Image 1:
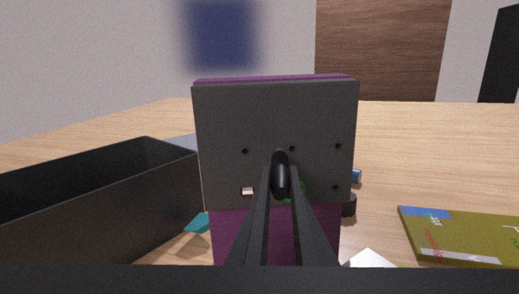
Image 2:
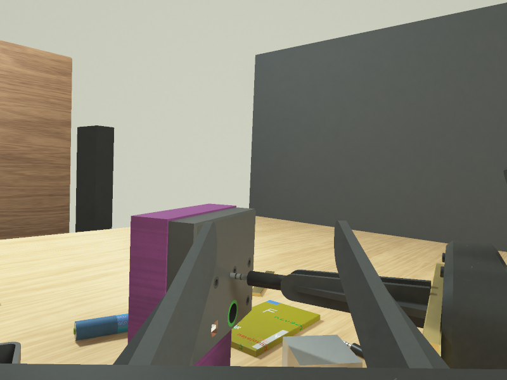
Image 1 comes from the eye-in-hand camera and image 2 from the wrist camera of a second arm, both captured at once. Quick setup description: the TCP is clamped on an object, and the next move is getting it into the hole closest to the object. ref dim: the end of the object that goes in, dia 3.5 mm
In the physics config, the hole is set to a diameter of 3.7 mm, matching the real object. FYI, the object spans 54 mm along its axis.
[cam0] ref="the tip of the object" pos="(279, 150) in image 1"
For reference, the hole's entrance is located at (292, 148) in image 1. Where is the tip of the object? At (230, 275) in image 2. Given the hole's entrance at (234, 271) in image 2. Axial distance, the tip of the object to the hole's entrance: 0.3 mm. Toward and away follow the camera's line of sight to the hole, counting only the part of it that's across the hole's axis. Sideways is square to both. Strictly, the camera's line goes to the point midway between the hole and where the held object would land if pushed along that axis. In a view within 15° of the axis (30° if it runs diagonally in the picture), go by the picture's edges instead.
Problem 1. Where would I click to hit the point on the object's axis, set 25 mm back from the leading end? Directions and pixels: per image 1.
(279, 166)
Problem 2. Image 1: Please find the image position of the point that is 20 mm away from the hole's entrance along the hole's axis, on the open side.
(299, 161)
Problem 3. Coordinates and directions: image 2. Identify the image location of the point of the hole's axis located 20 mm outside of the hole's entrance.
(264, 275)
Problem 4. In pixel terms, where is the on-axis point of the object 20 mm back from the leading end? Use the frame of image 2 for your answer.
(258, 279)
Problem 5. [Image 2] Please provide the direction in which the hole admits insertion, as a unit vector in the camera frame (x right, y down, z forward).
[-0.94, -0.06, 0.34]
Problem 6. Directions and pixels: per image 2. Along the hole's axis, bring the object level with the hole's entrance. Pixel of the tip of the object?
(229, 275)
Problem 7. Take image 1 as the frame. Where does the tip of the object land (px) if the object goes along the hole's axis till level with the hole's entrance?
(279, 150)
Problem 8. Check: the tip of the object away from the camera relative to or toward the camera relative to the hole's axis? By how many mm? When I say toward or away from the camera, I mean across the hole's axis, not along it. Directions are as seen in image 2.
Toward, 7.1 mm
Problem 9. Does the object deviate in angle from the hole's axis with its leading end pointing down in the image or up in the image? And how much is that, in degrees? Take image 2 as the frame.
0.0 degrees
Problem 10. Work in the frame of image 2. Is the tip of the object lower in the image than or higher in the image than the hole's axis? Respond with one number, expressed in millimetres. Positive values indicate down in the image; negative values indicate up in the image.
2.6
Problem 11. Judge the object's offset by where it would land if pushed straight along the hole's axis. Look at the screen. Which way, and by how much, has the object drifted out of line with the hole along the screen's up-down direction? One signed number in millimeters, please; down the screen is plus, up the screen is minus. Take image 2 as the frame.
+2.6 mm
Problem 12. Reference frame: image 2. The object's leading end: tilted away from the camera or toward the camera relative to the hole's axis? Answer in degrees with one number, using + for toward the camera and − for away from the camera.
-7.5
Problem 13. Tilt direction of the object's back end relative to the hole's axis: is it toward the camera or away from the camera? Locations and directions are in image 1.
Toward
